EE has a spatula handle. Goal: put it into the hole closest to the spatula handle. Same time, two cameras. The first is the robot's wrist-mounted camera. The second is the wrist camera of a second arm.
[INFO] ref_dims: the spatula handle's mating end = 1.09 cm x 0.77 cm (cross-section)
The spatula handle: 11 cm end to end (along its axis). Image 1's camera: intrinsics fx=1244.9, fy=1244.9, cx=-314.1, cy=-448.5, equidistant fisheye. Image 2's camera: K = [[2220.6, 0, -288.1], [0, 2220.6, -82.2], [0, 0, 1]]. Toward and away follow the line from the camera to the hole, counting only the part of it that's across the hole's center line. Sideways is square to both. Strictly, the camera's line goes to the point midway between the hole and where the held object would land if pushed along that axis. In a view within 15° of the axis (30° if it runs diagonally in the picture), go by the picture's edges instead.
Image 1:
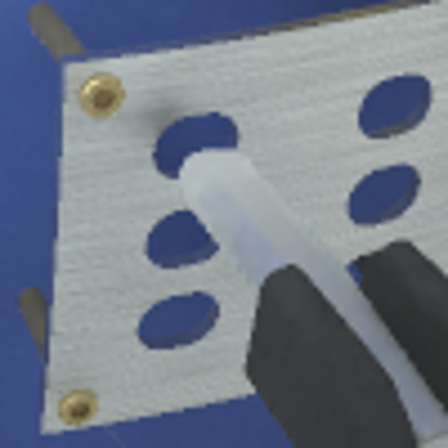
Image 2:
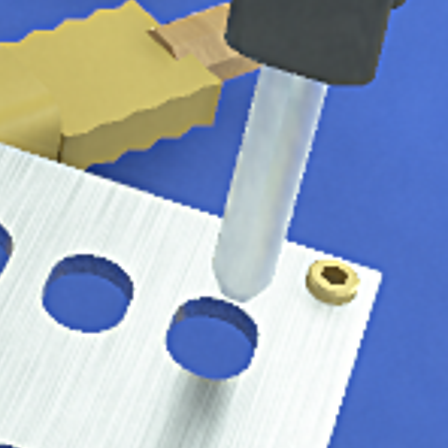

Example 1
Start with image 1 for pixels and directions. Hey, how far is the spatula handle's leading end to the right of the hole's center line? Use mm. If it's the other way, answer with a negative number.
-1.0

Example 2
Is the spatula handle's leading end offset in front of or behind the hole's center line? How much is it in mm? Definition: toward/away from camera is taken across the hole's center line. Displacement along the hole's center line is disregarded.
2.4 mm in front

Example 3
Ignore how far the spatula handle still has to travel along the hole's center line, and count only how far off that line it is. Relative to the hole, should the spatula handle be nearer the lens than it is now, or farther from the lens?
Farther

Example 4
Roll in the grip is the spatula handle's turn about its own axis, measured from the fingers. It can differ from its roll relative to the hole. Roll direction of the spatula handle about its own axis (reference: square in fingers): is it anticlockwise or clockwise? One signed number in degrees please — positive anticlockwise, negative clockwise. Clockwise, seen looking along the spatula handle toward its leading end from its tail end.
+5
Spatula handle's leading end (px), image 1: (202, 164)
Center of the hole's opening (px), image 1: (196, 146)
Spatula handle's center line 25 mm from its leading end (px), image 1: (269, 244)
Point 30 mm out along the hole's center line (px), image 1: (274, 237)
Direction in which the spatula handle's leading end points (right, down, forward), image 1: [0.02, 0.02, 1.00]
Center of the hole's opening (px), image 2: (212, 337)
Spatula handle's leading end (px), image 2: (239, 283)
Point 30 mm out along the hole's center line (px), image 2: (258, 163)
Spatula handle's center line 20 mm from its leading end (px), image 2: (270, 166)
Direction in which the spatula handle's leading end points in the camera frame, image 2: [-0.05, 0.80, 0.60]
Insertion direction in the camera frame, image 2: [-0.05, 0.80, 0.60]
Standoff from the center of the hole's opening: 8.2 mm
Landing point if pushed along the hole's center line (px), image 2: (226, 329)
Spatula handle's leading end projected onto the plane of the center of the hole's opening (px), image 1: (183, 141)
